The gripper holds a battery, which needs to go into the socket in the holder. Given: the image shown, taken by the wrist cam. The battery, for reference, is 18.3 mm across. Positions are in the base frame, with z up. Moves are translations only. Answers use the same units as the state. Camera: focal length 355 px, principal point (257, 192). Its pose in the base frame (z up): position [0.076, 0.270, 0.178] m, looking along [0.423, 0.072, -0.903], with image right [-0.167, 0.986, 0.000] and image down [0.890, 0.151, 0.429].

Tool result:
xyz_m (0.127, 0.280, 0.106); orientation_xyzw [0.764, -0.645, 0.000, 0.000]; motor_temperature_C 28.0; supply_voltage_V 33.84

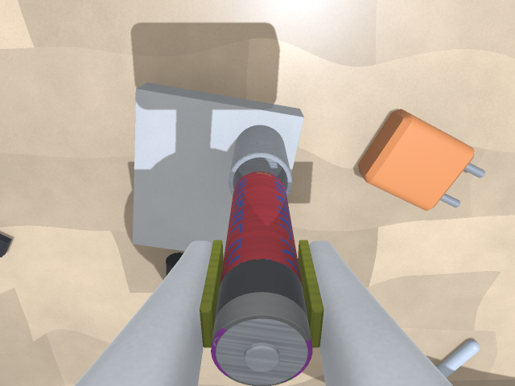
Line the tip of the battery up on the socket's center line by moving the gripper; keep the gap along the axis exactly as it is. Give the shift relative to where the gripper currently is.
(0.000, 0.000, 0.000)
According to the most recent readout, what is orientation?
[0.764, -0.645, 0.000, 0.000]
